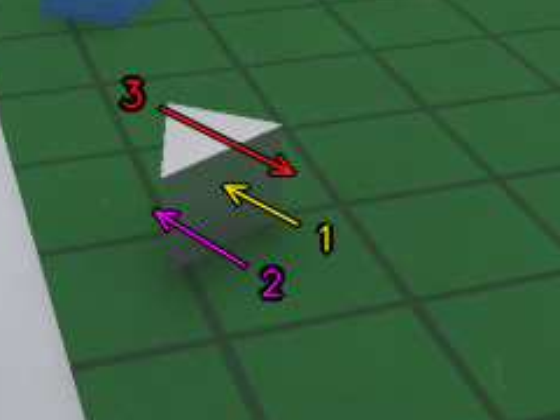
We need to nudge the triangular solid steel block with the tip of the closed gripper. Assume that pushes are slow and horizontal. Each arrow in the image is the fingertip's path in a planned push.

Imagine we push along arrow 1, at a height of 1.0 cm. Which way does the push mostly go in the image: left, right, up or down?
left

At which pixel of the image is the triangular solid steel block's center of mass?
(205, 180)

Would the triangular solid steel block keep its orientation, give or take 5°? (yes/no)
no
